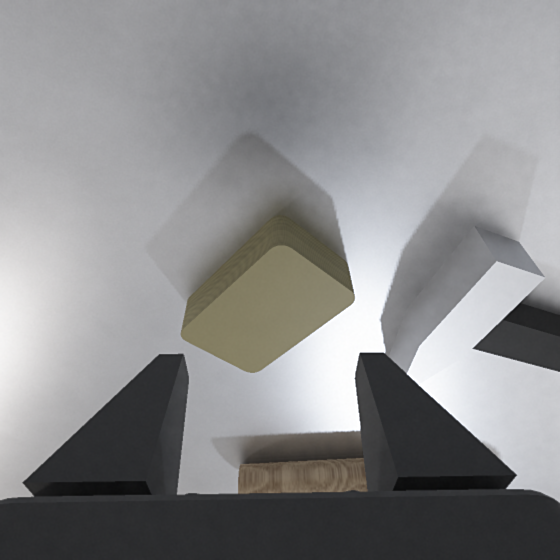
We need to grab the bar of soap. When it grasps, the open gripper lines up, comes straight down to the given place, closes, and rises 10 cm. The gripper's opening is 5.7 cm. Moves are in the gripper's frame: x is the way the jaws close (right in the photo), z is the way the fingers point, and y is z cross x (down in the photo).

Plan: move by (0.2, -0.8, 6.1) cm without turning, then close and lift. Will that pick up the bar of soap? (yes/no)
no

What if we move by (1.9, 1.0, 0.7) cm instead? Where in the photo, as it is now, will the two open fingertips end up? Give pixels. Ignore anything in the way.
(246, 366) and (402, 364)
